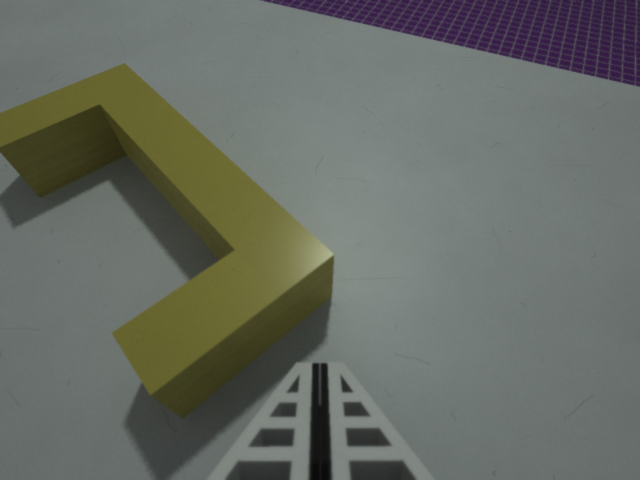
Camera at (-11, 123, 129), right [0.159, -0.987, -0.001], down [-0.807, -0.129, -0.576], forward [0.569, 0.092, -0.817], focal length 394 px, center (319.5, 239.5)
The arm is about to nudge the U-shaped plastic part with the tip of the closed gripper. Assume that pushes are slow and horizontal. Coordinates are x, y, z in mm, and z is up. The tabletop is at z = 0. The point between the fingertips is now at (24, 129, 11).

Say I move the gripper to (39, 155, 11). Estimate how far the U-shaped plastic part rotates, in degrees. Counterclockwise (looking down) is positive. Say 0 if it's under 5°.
0

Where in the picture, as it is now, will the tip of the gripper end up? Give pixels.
(246, 310)

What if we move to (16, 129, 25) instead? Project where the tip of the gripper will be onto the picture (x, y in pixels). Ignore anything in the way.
(315, 384)

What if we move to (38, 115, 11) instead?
(371, 332)

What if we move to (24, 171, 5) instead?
(188, 355)
